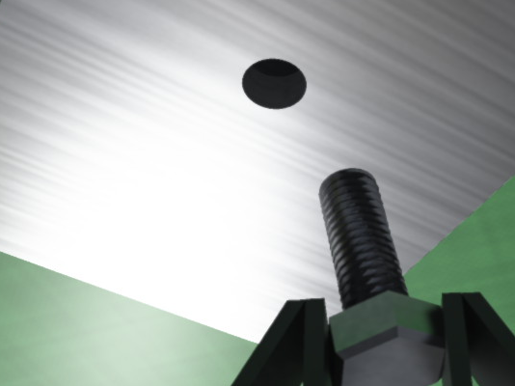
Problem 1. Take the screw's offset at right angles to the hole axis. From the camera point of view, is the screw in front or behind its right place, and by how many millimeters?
In front, 3.2 mm

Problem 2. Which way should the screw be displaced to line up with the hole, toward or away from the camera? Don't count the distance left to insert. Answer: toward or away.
away

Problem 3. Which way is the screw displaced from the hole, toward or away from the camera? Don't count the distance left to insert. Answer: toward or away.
toward

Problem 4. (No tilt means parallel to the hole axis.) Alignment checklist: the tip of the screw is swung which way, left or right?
left

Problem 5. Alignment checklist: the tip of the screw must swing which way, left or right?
right

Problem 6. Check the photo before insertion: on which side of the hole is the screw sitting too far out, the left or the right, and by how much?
The right, 8.3 mm

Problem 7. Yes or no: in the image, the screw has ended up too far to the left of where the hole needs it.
No

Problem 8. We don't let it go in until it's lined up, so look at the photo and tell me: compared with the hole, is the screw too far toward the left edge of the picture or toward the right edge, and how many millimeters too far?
Toward the right edge, 8.3 mm
